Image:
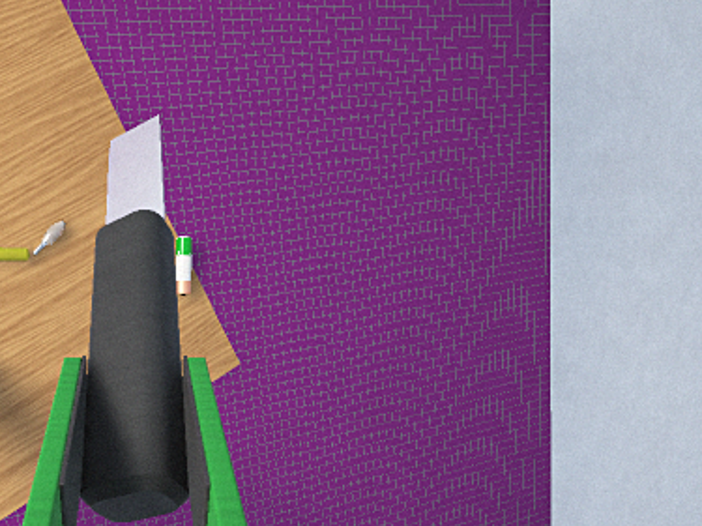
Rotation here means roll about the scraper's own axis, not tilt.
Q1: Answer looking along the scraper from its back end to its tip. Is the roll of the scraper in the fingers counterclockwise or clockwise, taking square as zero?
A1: Counterclockwise

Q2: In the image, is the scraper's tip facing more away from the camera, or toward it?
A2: Away

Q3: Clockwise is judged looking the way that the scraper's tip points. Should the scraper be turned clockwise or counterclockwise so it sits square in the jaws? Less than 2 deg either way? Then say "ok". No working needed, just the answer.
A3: Clockwise
